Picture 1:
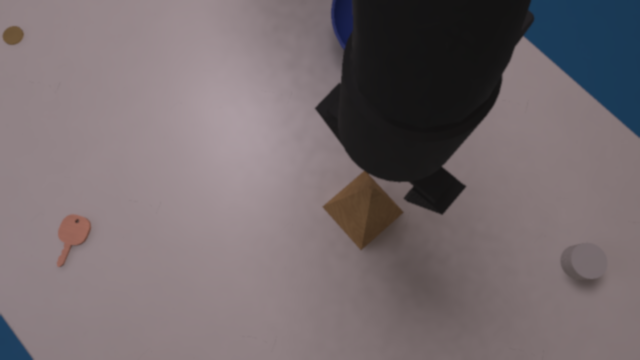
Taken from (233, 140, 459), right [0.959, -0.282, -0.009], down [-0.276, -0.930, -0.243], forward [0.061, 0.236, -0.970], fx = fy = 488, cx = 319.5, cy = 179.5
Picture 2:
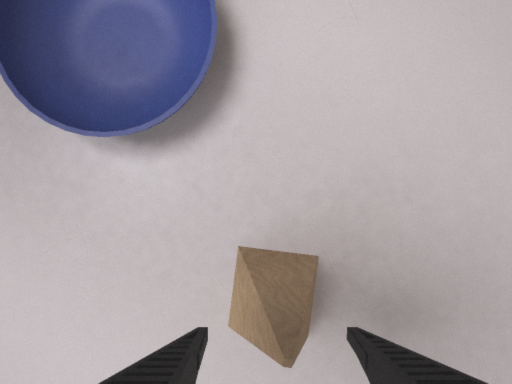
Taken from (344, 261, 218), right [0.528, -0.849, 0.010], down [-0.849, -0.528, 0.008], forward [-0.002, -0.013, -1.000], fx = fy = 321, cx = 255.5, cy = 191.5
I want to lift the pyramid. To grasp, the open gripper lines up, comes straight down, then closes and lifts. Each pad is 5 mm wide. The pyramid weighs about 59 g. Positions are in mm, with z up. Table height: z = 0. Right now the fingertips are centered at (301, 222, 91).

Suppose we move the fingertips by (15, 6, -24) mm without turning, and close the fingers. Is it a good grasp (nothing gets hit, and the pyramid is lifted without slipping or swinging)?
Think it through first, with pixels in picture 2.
Open fingertips: (221, 276) and (338, 276)
Their height above the table: 66 mm
Way in: clear.
Between the pads: nothing. They close 16 mm to the side of it.
Answer: No.

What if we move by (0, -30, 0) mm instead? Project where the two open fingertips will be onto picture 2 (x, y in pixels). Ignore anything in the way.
(273, 373) and (410, 372)

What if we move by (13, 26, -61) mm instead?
(195, 245) and (289, 245)

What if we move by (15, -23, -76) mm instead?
(268, 279) and (355, 279)

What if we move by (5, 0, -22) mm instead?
(220, 302) and (338, 302)

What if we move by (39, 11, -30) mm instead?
(238, 226) and (350, 226)

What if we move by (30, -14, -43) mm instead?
(271, 262) and (374, 262)

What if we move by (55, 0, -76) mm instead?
(271, 205) and (357, 205)
